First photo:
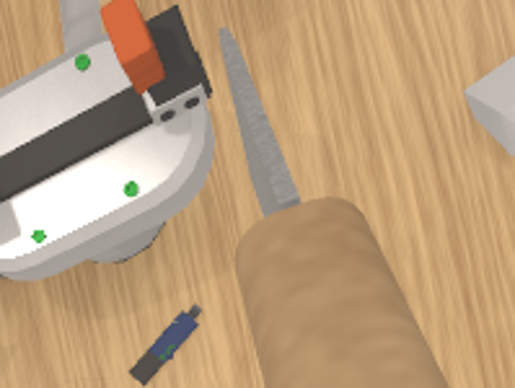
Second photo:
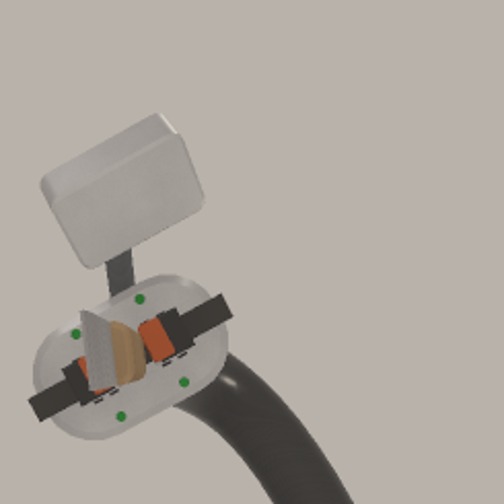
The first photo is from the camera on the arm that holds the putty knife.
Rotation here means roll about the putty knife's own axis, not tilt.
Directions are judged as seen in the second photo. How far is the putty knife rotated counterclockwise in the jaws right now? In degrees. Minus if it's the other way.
-22
